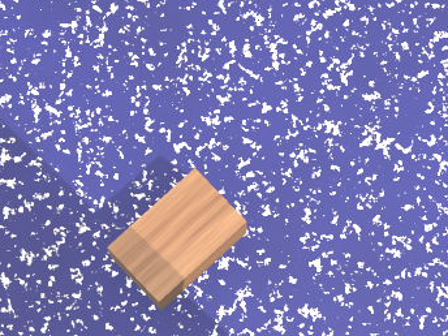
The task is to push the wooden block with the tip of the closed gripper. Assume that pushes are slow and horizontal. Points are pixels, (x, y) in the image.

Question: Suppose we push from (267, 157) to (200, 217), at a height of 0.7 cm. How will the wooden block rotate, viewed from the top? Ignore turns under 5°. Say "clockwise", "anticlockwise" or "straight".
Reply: straight
